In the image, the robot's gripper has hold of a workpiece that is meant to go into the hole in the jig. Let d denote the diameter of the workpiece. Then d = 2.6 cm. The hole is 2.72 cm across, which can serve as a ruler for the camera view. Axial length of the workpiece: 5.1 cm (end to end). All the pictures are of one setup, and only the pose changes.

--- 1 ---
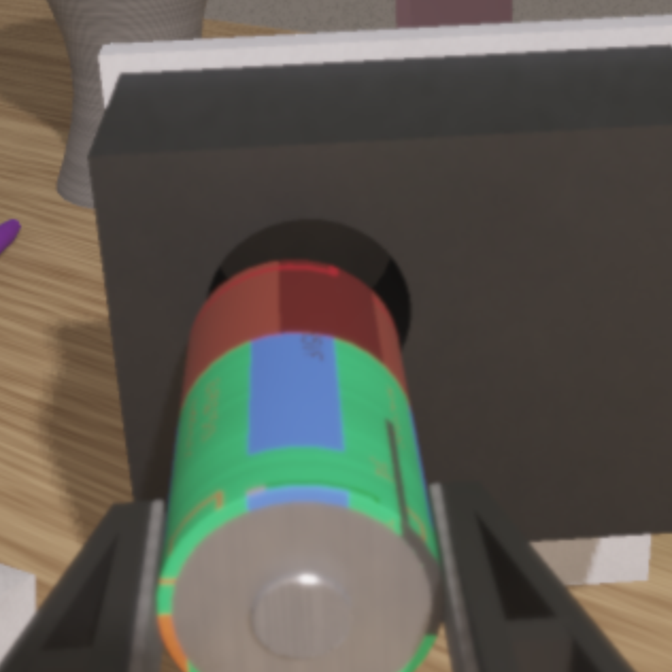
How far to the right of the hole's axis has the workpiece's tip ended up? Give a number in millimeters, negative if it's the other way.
-2
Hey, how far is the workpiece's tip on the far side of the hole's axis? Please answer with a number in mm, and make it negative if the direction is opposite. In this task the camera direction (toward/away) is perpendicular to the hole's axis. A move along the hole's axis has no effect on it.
0
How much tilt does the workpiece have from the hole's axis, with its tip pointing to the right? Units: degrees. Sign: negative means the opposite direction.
0
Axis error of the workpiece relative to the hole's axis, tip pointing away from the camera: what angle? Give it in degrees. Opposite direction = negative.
0
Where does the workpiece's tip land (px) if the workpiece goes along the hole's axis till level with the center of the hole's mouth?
x=292, y=316

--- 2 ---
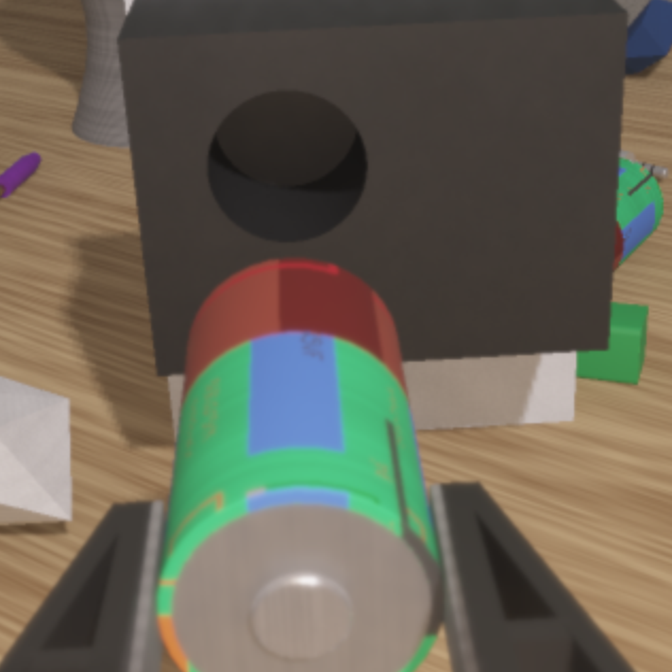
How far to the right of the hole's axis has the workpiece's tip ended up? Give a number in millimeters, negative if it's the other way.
0
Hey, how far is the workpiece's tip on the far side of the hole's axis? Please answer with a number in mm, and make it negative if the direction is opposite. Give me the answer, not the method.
0
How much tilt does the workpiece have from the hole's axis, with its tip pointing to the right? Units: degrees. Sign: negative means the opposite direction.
0
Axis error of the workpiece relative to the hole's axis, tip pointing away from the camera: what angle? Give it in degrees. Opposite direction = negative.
0
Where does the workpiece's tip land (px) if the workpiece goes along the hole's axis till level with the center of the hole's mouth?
x=287, y=168

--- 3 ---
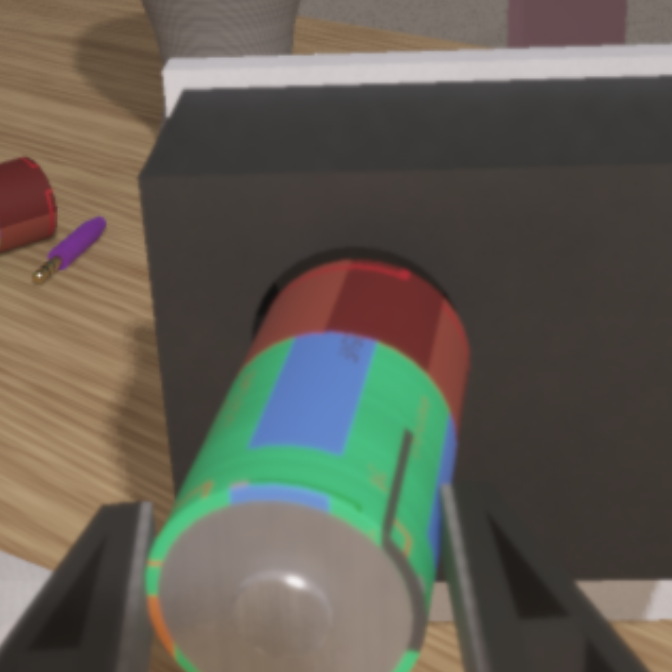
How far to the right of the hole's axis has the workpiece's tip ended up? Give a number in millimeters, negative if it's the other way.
+1
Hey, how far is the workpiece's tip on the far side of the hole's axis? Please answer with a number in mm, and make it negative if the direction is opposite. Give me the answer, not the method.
-2
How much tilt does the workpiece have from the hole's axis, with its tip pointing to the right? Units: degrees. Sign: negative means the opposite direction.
+7
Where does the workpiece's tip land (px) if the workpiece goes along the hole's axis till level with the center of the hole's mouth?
x=365, y=327

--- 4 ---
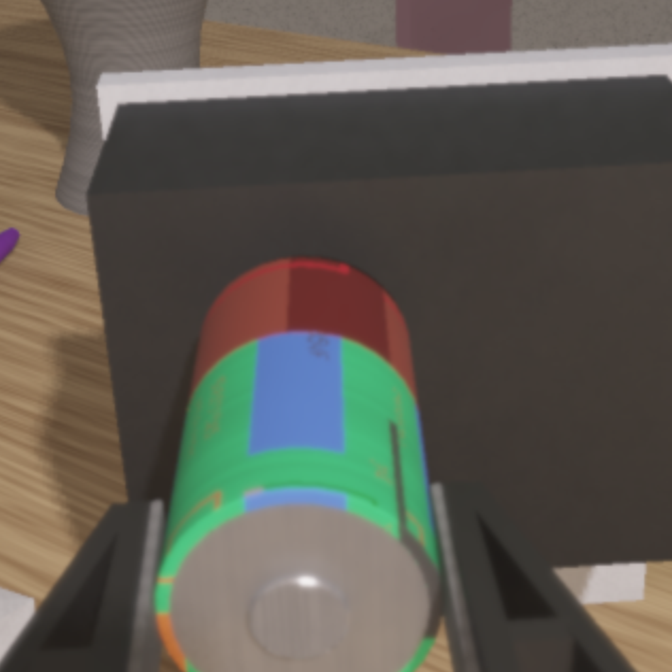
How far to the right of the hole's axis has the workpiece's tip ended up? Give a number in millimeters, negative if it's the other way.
0
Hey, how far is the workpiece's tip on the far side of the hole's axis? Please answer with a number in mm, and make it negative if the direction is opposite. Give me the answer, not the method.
-5
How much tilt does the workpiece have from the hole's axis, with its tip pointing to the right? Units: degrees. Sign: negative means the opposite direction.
+2
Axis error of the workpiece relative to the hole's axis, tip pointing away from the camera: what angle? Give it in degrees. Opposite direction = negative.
0
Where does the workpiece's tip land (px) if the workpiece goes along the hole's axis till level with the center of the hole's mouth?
x=302, y=316

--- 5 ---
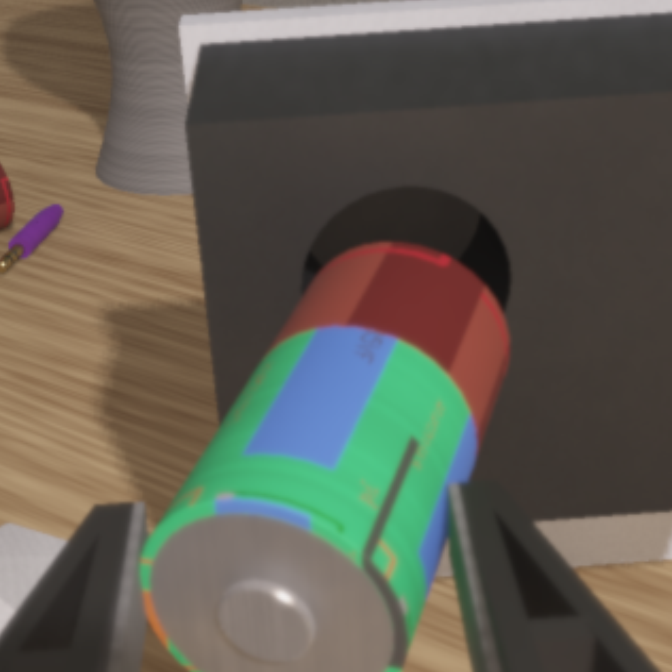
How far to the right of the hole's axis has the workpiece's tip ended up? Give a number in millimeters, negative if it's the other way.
-2
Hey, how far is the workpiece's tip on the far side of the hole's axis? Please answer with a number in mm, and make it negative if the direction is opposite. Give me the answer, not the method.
+1
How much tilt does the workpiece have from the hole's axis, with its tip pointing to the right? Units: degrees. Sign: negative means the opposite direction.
+20
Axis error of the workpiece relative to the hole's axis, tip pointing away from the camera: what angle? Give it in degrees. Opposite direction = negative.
-1
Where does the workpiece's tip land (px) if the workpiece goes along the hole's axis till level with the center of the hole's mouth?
x=396, y=296

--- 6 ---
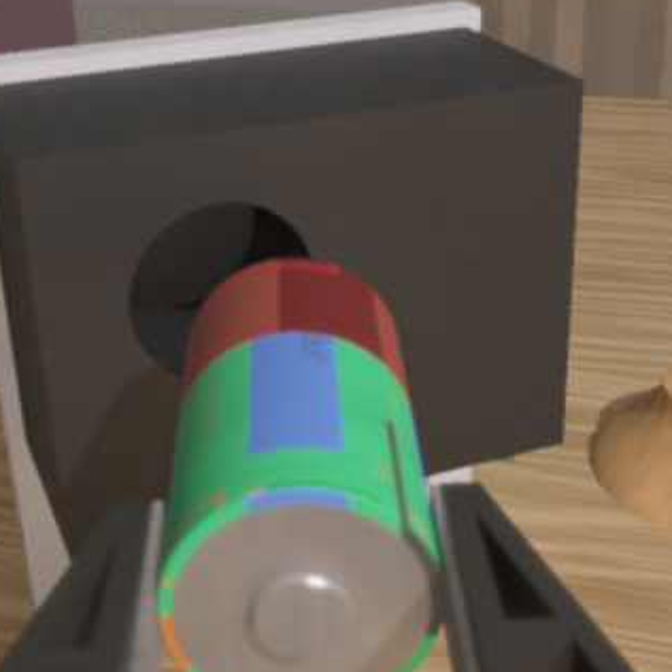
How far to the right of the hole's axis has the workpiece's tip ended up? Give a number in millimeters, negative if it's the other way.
+1
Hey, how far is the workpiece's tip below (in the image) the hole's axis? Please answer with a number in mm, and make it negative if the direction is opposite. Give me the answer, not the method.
-2
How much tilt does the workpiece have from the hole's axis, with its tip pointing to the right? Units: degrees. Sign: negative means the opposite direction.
+19
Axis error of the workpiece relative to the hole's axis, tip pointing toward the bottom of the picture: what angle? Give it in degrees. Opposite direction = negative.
-1
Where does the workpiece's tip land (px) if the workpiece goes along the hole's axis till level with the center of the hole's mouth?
x=231, y=278

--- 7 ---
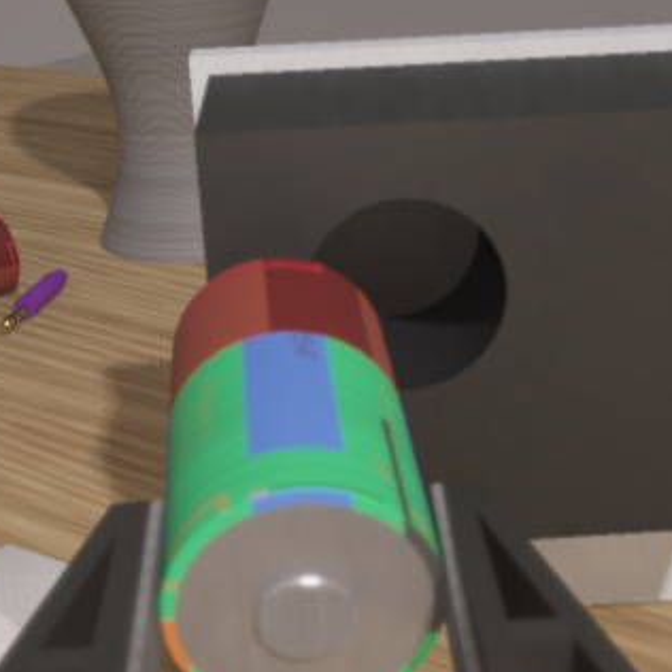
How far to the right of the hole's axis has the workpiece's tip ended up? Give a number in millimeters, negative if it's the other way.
-17
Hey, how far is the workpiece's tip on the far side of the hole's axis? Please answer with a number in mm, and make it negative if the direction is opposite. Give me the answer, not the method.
0
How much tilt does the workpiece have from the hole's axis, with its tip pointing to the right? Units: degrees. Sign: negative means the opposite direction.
-2
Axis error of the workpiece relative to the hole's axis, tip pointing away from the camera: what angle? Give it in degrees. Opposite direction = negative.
-5
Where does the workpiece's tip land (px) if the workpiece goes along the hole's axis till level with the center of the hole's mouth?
x=278, y=314
